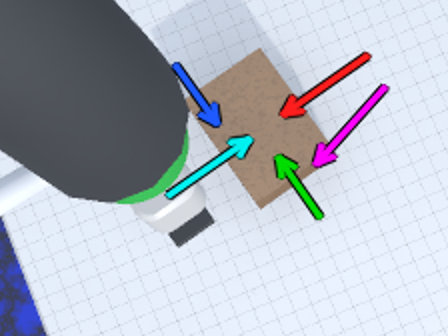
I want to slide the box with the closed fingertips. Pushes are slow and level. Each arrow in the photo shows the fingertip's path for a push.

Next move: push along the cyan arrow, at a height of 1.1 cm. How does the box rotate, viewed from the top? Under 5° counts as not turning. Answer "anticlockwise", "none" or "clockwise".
none
